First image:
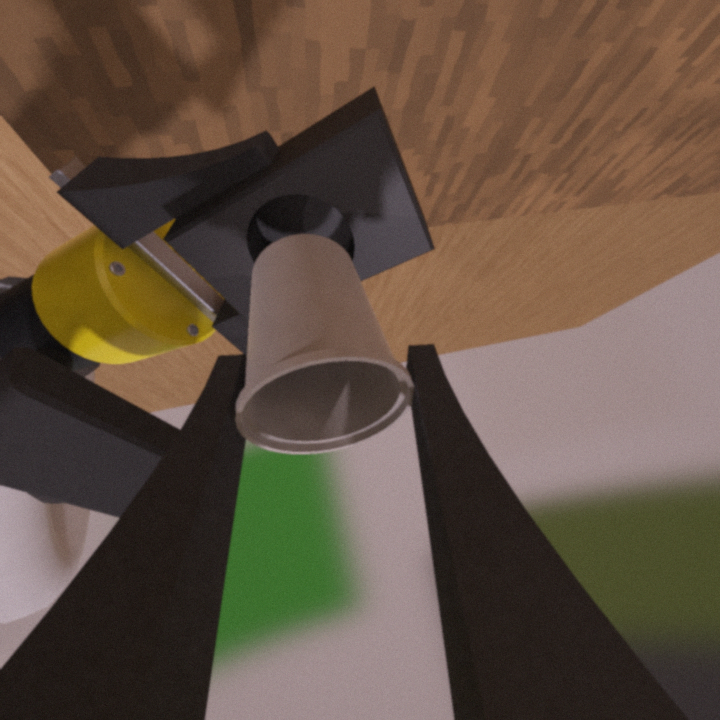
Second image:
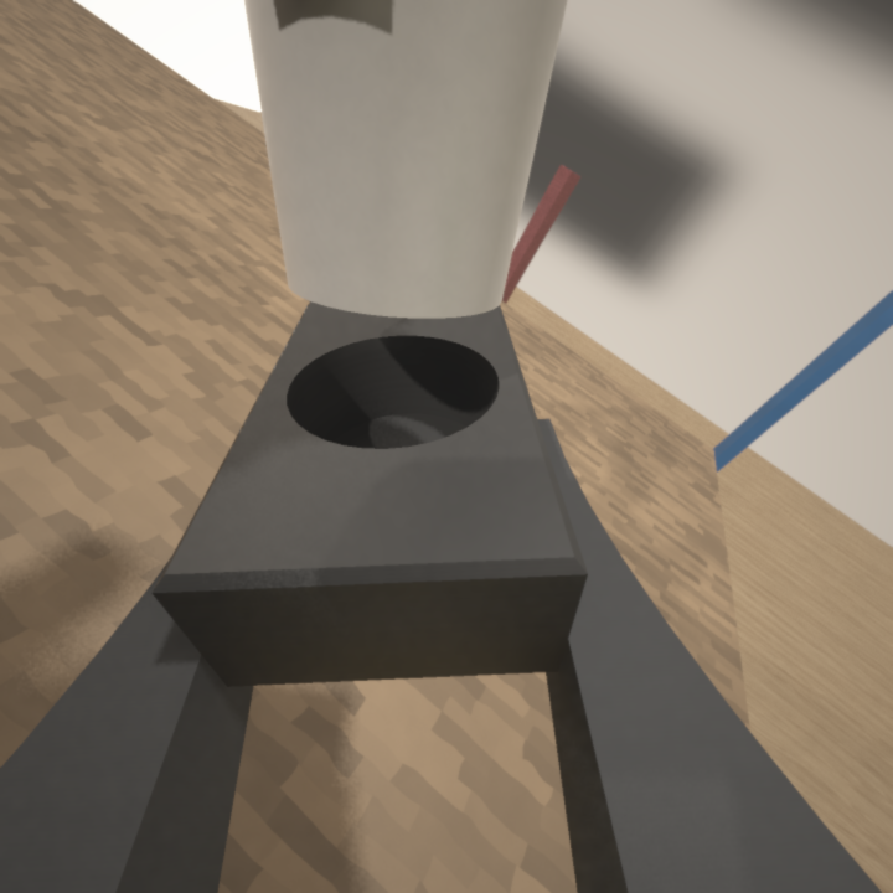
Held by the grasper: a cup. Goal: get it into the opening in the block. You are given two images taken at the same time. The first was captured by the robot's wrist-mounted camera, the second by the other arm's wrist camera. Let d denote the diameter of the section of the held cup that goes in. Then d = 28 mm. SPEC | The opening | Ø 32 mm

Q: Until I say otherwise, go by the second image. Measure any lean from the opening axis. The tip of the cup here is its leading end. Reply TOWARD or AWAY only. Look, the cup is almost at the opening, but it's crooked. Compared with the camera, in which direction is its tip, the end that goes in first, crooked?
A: TOWARD
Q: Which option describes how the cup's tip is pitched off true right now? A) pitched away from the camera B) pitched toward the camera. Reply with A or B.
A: B
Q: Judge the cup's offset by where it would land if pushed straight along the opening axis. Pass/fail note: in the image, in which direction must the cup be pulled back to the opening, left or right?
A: Left
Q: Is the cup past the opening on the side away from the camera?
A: Yes
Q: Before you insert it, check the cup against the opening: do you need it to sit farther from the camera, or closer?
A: Closer
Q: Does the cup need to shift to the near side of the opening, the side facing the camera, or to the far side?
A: near
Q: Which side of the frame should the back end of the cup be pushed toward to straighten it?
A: Left
